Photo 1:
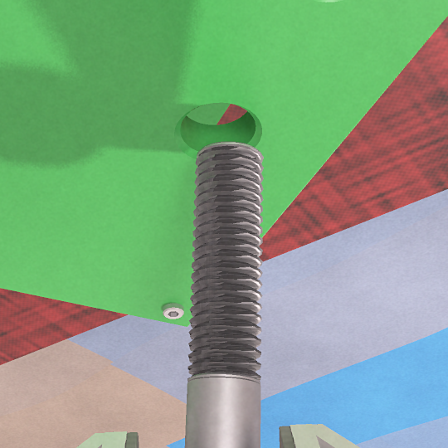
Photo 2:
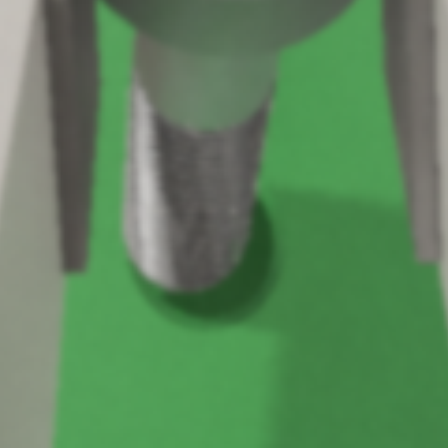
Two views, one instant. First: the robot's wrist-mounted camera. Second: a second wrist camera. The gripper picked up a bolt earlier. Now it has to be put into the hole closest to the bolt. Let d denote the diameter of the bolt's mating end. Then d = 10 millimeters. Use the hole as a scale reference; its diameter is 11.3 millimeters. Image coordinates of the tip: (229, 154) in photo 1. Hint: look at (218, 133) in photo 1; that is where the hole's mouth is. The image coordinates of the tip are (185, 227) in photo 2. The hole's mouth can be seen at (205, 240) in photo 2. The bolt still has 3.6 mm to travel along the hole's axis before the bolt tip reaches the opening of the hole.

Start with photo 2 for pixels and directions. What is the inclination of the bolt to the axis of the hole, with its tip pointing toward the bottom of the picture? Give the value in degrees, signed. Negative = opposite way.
+16

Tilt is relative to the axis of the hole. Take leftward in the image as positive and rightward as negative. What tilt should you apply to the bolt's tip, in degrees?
-4°

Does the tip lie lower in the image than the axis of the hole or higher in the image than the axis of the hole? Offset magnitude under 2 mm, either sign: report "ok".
ok

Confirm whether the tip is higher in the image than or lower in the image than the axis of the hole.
Higher
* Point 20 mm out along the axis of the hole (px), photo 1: (225, 242)
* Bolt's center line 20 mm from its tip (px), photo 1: (226, 286)
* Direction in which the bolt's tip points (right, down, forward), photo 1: [0.05, -0.92, 0.40]
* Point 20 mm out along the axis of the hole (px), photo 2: (200, 231)
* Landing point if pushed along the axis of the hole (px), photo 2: (186, 229)
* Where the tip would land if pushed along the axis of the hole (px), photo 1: (228, 137)

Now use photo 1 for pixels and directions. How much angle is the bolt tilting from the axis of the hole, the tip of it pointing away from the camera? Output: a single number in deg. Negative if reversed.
-16
